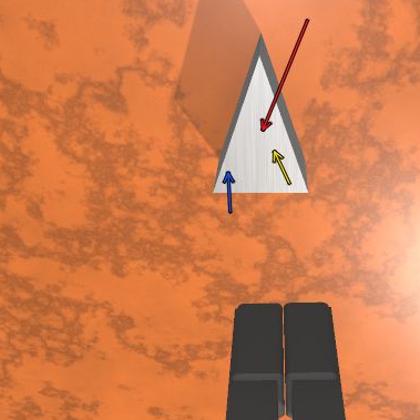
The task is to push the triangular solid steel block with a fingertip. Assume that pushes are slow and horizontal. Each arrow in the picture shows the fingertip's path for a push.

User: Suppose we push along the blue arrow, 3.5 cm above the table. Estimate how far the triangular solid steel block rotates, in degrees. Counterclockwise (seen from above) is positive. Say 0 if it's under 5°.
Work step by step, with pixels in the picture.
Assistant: The push goes from (230, 212) to (228, 173).
In the picture, it goes mostly up.
The center of mass is at (261, 135). Projected to the push's height, it's at (260, 147).
The push's line passes left of the center of mass.
Pushing up, left of the center of mass, turns it clockwise.
Answer: -12
